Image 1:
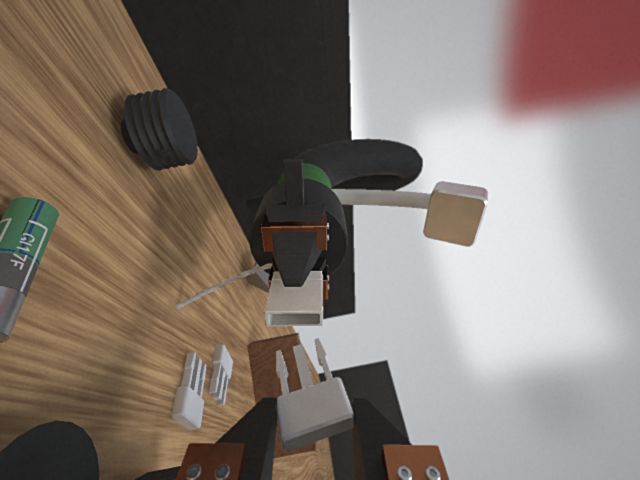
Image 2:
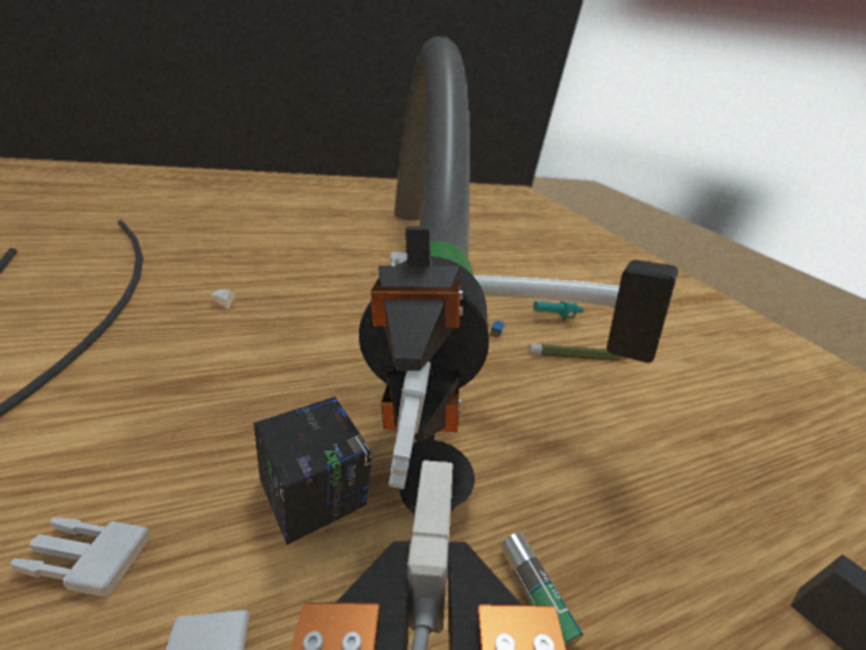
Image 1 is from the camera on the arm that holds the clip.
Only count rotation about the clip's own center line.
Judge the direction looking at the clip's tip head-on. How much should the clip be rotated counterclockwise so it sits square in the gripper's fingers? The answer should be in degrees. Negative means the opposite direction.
11
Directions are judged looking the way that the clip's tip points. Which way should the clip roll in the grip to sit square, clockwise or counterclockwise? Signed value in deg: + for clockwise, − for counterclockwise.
11
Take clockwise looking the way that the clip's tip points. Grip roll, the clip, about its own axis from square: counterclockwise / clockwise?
counterclockwise
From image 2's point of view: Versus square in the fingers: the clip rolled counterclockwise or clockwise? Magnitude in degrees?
clockwise, 11°
